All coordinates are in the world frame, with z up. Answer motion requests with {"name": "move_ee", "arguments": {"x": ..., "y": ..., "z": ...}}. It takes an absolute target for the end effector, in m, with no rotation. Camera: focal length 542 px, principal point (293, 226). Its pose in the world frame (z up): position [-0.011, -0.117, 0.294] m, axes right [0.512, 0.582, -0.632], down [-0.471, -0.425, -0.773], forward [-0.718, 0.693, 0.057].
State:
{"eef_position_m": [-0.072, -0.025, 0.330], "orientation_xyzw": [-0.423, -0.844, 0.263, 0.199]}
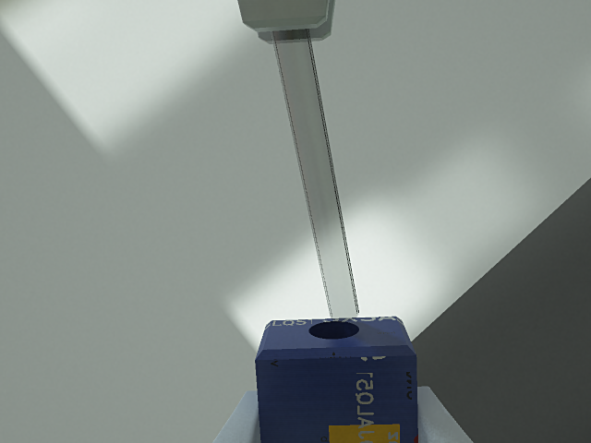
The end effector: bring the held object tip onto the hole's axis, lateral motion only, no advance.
{"name": "move_ee", "arguments": {"x": -0.072, "y": -0.029, "z": 0.331}}
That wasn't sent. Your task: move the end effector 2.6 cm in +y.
{"name": "move_ee", "arguments": {"x": -0.072, "y": 0.001, "z": 0.330}}
